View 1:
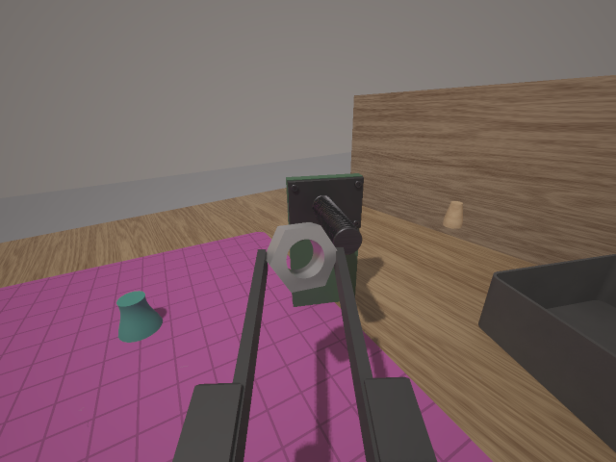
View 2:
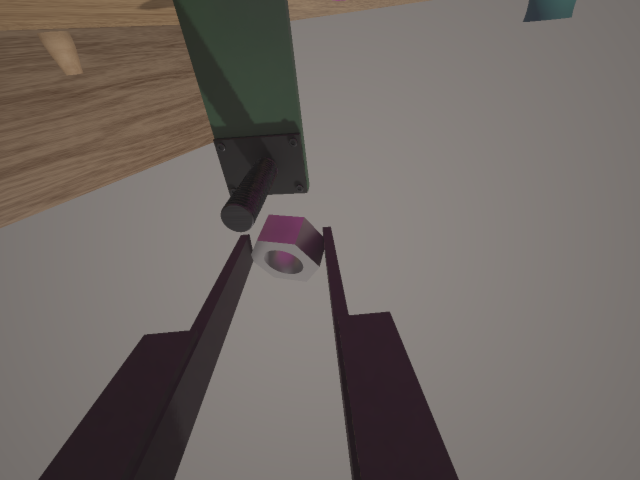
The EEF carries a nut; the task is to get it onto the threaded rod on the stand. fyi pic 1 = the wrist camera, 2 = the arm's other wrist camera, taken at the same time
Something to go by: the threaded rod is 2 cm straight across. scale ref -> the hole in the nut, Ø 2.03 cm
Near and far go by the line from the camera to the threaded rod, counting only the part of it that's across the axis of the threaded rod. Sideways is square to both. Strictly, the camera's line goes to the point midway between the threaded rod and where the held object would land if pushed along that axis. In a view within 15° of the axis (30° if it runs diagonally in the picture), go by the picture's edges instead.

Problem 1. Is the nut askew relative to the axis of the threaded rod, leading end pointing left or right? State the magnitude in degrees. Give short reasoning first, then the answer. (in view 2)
Leading end at (292, 236)
10 mm back along its center line: (287, 251)
If it were straight, that would be at (289, 248)
The difference has a component of 0.4 px left
At about 1.98 px/mm, that's 0.4 / 1.98 = 0.2 mm
Its tail end leans asin(0.2 / 10) = 1° that way, so its leading end points right
So: Right, 1°
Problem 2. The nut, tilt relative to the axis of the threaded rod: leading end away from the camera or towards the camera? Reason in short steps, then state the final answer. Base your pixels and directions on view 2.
If it were straight, the nut would be seen about 37° from end-on
It's seen about 54° from end-on
Its tail end leans 54 - 37 = 17° away from the camera, so its leading end points towards the camera
So: Towards
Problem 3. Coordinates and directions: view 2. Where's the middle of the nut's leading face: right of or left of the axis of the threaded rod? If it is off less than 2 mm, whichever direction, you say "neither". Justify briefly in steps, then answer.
Leading end at (292, 236), threaded rod at (236, 219)
Gap along the axis ≈ 13.8 mm
Pushed straight on, it lands at (296, 222)
Its miss has a component of 56.3 px right
Scale that way ≈ 1.78 px/mm
Offset = 56.3 / 1.78 = 31.6 mm
So: Right
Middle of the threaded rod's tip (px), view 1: (347, 242)
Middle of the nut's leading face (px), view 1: (296, 252)
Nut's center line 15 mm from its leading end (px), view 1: (304, 258)
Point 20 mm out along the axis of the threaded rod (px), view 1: (358, 257)
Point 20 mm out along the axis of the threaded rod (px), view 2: (224, 239)
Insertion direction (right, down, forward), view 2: [0.07, -0.59, 0.80]
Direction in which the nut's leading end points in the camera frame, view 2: [0.22, -0.77, 0.60]
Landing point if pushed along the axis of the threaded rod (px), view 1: (293, 241)
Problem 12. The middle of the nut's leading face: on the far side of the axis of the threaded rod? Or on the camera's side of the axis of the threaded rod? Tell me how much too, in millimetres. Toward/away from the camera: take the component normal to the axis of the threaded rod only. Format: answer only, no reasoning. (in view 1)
Camera's side, 16.8 mm
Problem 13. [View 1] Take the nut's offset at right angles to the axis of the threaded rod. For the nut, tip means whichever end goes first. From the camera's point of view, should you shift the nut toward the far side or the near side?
The far side
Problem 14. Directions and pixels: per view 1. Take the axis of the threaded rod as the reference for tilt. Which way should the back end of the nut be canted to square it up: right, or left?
It should be canted left.
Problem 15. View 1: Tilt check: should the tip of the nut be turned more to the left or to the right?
right
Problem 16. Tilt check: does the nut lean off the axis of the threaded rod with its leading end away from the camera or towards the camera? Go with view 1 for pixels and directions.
Away
